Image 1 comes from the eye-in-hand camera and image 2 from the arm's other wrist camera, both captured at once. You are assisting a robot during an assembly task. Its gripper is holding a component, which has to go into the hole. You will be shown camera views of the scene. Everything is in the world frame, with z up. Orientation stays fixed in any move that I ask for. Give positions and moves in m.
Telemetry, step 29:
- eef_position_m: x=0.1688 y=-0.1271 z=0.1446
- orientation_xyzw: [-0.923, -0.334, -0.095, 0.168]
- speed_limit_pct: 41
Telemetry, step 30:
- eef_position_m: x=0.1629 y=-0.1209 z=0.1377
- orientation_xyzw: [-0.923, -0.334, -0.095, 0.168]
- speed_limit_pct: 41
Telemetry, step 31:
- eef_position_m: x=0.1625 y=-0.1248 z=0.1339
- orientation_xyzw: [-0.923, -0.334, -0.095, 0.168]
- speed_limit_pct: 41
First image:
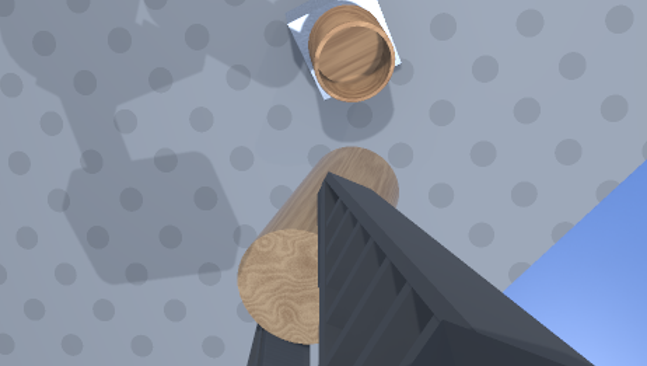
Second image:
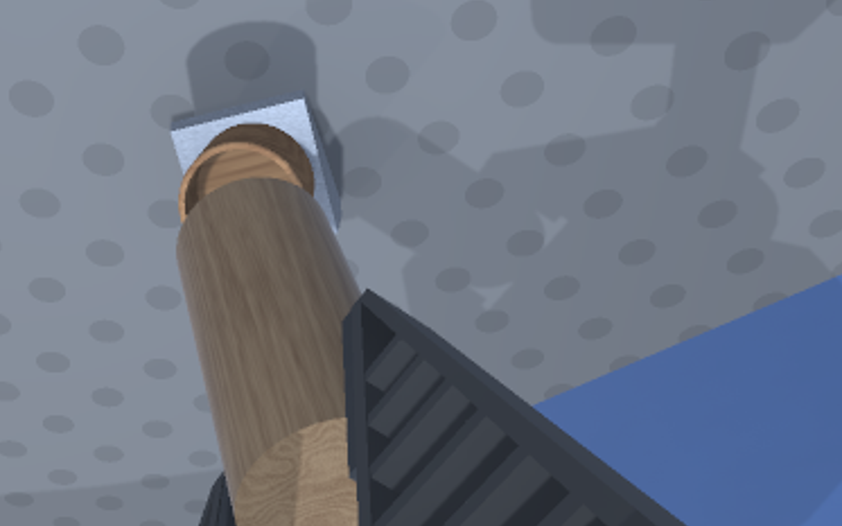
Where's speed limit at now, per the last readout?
41%
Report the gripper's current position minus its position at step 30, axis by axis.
x=-0.0004 y=-0.0039 z=-0.0038
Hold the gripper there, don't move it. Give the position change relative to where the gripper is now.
x=0.0000 y=0.0000 z=0.0000
